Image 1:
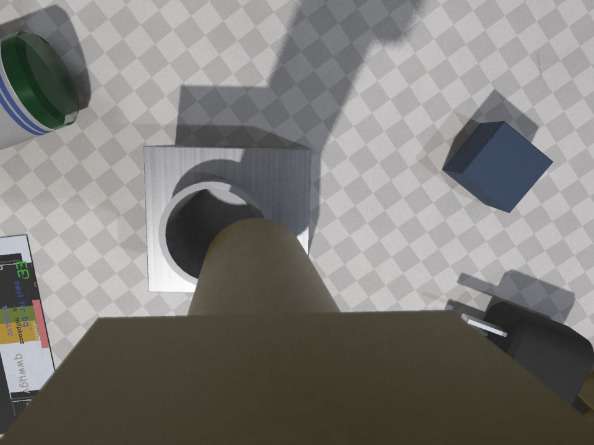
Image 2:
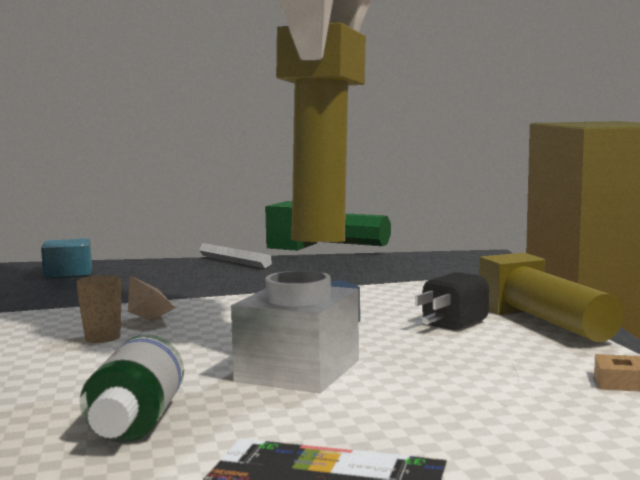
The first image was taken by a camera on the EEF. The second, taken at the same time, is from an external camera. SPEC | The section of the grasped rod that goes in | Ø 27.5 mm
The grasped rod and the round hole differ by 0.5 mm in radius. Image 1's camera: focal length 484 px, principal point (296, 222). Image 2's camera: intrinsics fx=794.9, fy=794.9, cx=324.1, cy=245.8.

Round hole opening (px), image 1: (213, 236)
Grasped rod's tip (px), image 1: (256, 268)
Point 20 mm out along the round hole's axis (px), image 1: (199, 251)
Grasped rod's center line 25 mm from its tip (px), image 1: (259, 298)
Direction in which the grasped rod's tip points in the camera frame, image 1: [-0.11, -0.16, 0.98]
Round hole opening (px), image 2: (297, 277)
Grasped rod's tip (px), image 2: (318, 240)
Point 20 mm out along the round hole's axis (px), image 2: (296, 238)
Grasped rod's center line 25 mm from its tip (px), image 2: (319, 191)
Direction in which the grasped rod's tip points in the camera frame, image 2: [-0.02, 1.00, 0.07]
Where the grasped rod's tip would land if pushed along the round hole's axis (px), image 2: (318, 272)
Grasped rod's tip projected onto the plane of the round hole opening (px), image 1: (260, 254)

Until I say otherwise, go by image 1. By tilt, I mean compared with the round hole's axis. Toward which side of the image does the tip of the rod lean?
Left

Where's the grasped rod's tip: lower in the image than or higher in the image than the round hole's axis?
Lower

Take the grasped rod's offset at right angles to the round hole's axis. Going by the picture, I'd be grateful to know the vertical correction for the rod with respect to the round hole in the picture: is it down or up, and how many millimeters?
Up, 6 mm

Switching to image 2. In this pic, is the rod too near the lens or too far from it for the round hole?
Too far

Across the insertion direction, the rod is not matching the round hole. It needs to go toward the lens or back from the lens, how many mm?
Toward the lens, 11 mm.
